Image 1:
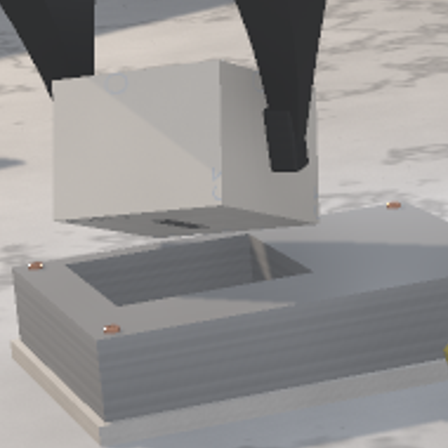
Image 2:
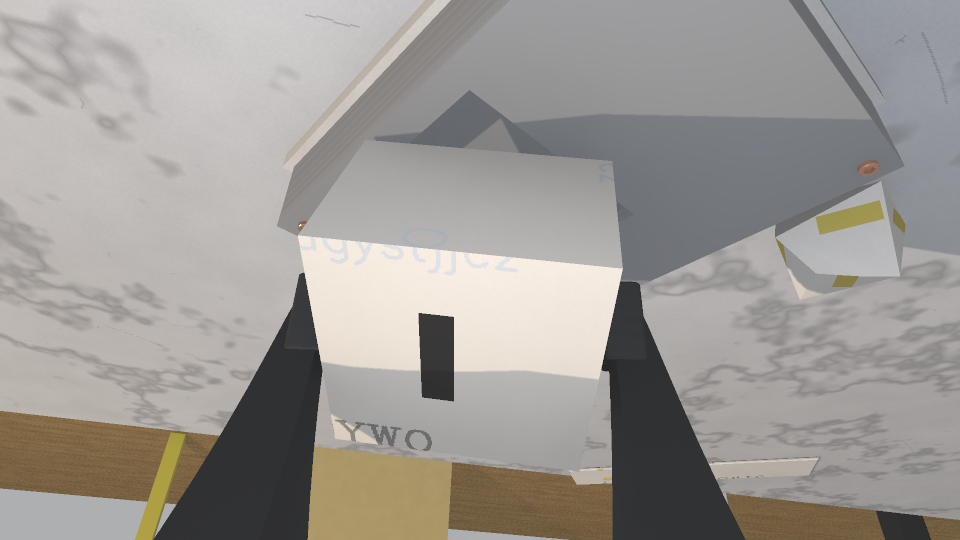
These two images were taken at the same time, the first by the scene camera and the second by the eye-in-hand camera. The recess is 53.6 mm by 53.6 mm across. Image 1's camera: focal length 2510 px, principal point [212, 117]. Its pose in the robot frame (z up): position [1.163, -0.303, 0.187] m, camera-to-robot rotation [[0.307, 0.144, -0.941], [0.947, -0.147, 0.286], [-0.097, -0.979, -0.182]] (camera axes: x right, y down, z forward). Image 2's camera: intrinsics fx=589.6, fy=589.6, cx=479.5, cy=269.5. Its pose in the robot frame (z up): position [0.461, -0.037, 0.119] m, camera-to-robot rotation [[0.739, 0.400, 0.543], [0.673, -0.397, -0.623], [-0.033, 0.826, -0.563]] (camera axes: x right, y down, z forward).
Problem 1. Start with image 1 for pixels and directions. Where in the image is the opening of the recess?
[186, 268]

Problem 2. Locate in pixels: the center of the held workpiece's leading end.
[188, 222]

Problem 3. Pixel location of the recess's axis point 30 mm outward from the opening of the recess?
[175, 159]

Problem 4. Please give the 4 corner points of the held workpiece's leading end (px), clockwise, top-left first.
[53, 221], [222, 205], [319, 224], [157, 238]

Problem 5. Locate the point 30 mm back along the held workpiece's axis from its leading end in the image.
[186, 111]

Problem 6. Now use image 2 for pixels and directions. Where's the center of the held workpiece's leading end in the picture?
[482, 252]

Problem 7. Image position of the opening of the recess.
[478, 215]

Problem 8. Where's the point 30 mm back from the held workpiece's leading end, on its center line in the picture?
[461, 339]

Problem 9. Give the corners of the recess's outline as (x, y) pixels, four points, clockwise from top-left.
[327, 215], [469, 89], [634, 214], [484, 295]

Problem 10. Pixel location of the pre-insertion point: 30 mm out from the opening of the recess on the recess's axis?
[474, 321]

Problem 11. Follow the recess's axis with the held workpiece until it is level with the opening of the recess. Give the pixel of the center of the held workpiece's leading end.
[484, 211]

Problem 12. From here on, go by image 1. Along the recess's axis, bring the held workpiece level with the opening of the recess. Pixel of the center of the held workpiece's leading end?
[192, 267]

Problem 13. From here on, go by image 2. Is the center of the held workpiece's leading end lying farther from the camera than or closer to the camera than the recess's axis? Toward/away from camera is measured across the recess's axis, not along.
closer

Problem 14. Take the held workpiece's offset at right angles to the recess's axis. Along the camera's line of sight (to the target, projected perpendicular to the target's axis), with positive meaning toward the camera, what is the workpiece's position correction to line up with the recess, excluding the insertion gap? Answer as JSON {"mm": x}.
{"mm": -1}

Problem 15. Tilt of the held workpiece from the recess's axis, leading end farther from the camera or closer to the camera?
farther

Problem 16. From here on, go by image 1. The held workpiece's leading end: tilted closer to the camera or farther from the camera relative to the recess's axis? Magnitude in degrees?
closer, 19.7°

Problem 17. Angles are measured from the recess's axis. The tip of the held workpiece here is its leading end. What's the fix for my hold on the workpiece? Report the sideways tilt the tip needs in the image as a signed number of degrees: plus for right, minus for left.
4.8°
